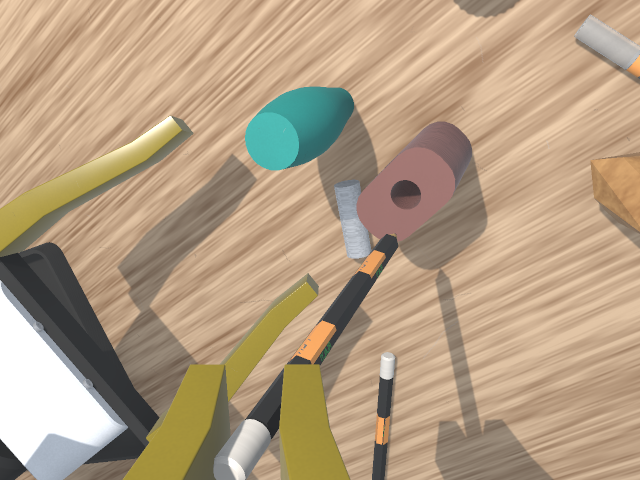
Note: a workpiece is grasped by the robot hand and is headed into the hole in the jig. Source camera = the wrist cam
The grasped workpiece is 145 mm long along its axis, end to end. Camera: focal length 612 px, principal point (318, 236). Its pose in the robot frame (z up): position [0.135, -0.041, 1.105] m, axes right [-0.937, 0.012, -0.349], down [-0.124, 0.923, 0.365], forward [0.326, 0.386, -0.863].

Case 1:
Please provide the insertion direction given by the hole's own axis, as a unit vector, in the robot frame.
[0.00, 0.00, -1.00]
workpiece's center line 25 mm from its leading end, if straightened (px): (379, 258)
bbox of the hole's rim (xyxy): [390, 180, 421, 209]
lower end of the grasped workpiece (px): (395, 234)
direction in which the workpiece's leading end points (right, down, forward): [0.35, -0.34, 0.87]

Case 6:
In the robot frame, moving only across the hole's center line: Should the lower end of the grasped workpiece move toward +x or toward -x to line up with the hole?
-x

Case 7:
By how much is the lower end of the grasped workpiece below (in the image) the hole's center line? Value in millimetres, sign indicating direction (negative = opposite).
14.1

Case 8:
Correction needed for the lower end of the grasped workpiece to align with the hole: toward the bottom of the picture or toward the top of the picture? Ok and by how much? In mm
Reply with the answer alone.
up, 14.1 mm

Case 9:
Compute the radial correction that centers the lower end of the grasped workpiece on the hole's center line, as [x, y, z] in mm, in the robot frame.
[-1.5, -14.1, 0.0]
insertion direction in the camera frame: [0.35, -0.37, 0.86]
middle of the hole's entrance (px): (405, 194)
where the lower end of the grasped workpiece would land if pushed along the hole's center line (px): (400, 225)

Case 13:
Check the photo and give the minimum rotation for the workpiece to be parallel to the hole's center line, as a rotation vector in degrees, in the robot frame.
[-1, 0, 0]

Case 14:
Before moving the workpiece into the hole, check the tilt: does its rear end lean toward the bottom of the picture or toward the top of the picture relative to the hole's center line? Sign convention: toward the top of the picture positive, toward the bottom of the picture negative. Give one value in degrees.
1
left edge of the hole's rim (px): (390, 193)
